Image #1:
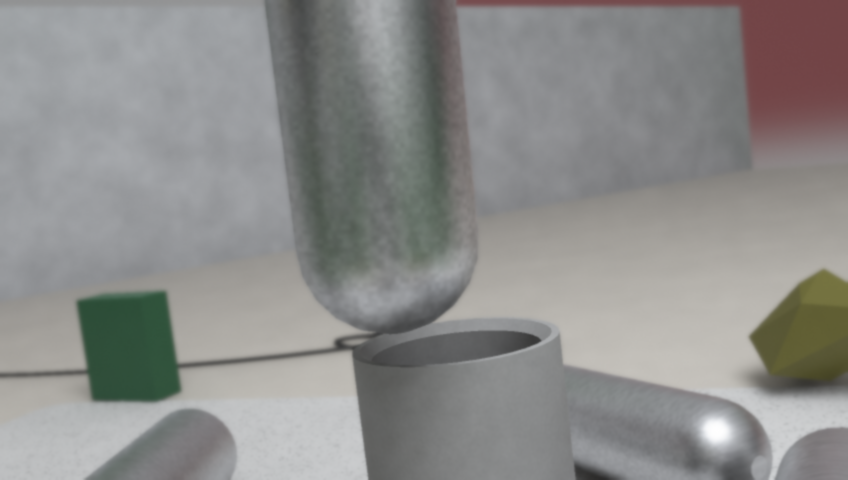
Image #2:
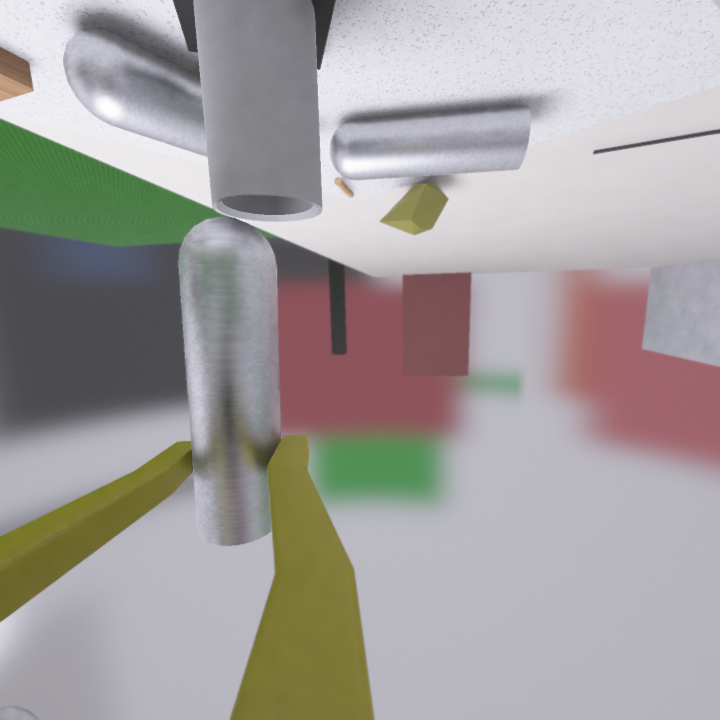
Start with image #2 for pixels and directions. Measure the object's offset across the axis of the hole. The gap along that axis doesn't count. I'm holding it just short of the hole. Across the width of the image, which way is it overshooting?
To the left.
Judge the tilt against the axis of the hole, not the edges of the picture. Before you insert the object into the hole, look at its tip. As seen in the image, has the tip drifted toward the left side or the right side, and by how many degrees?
The right side, 2 degrees
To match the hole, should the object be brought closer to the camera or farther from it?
Farther
